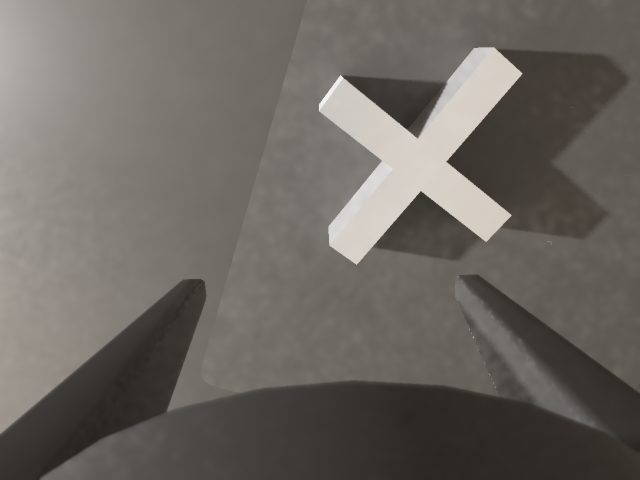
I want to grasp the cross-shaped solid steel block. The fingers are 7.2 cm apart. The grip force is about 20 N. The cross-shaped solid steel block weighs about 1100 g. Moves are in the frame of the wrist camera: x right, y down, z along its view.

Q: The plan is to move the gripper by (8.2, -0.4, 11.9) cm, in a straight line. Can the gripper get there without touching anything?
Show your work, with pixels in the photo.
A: Path of the gripper's tip: (330, 286) to (477, 258)
Height above the table: 15.7 cm to 4.5 cm
Nothing is in the way.
Answer: Yes

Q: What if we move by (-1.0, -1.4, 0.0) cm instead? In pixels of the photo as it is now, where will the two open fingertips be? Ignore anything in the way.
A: (170, 241) and (420, 237)

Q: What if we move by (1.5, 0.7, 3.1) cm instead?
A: (268, 300) and (471, 297)

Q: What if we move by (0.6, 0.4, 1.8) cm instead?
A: (238, 294) and (458, 290)

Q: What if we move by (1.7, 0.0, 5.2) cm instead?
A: (280, 275) and (461, 272)
